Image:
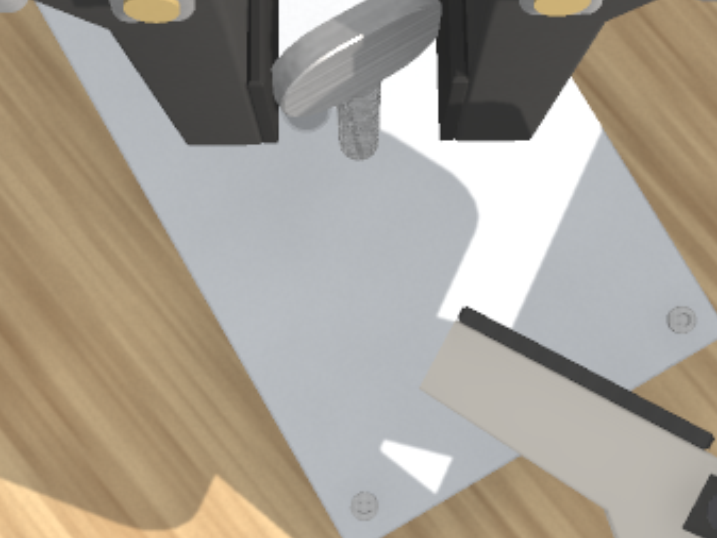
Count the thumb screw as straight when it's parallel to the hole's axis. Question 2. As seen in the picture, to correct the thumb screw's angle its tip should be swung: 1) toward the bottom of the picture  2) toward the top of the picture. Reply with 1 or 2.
2

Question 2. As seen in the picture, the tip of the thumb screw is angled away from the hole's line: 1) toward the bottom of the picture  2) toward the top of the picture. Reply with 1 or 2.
1

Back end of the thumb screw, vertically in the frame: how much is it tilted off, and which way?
7°, up

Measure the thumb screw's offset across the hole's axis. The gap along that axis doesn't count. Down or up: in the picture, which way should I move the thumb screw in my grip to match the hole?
up

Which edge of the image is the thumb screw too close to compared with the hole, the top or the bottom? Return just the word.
bottom

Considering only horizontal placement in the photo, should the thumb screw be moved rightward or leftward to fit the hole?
It should be moved leftward.

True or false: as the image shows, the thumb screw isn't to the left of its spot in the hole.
True

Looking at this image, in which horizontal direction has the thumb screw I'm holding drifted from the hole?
To the right.
